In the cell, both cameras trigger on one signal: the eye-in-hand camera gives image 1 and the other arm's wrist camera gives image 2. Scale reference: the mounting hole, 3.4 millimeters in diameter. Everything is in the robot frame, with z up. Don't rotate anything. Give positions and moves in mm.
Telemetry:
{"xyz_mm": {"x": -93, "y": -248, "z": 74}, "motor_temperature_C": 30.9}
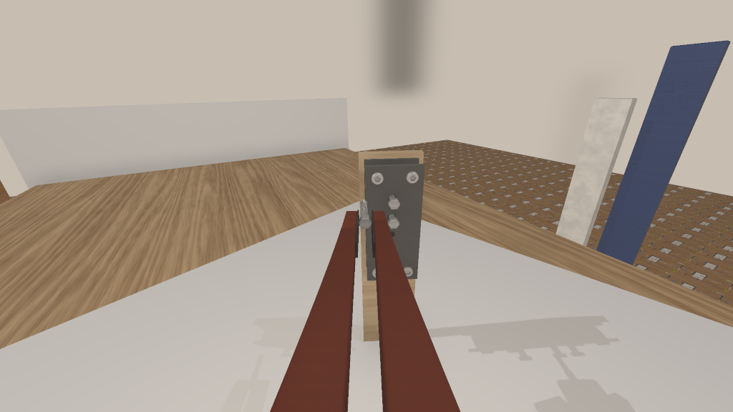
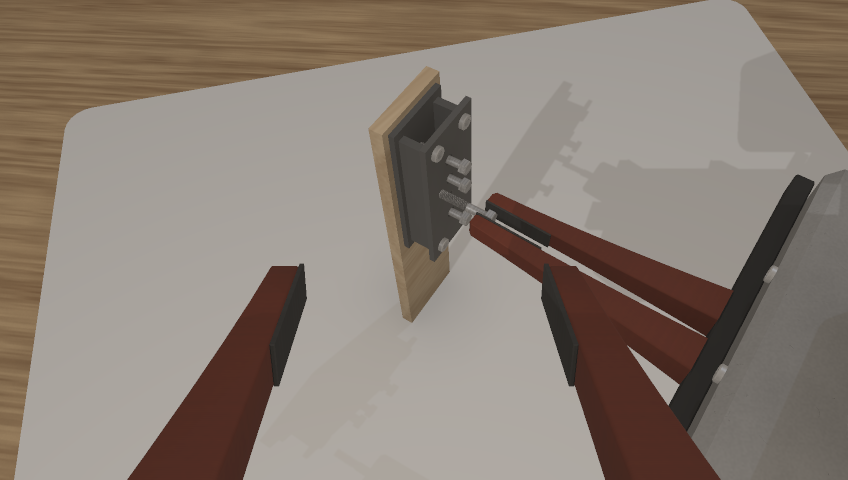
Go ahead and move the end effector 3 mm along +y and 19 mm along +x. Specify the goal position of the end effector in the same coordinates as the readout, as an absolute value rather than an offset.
{"x": -74, "y": -245, "z": 74}
